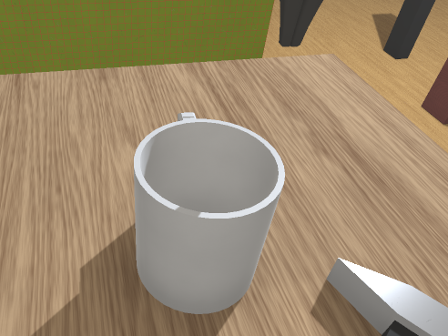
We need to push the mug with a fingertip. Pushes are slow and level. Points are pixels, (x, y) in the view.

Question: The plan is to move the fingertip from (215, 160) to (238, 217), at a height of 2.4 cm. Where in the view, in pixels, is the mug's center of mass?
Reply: (198, 216)

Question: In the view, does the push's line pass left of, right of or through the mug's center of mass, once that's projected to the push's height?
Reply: Right of it

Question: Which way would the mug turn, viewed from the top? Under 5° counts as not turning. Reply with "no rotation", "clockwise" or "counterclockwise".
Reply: clockwise
